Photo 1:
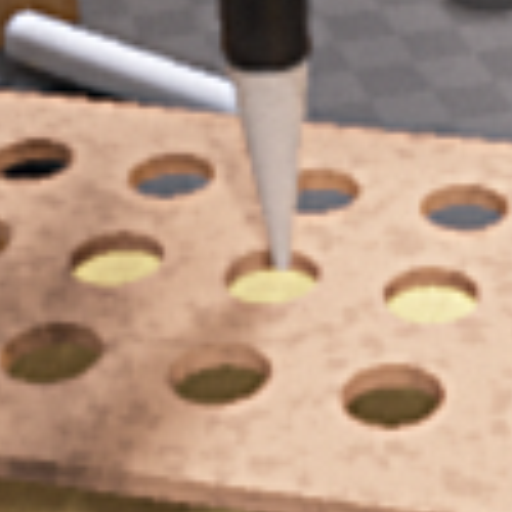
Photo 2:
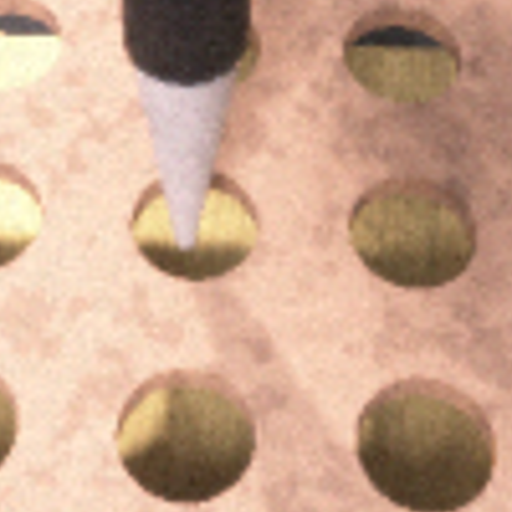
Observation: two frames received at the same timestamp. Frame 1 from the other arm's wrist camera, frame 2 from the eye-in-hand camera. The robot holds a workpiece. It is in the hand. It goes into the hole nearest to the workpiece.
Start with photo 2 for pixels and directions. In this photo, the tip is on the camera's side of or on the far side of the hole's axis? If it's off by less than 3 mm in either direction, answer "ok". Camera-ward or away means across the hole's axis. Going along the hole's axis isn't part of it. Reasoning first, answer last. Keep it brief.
Photo 2: tip at (185, 239), hole at (195, 223)
Photo 1: tip at (282, 267), hole at (271, 275)
Let g be the gap along the axis, d the offset away from photo 2's camera, and s the offset to the right in photo 2
s ≈ -1.1 mm
In photo 2 it looks -1.7 mm out along the axis: 0.52 g + 0.85 d = -1.7
In photo 1 it looks 1.1 mm out along the axis: 0.83 g - 0.54 d + 0.17 s = 1.1
Solving: g = 0.2 mm, d = -2.1 mm
=> ok
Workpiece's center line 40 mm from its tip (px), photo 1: (265, 29)
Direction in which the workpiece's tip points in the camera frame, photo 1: [-0.01, 0.84, 0.54]
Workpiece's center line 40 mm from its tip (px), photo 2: (185, 12)
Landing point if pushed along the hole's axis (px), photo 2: (185, 239)
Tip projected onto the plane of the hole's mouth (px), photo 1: (282, 268)
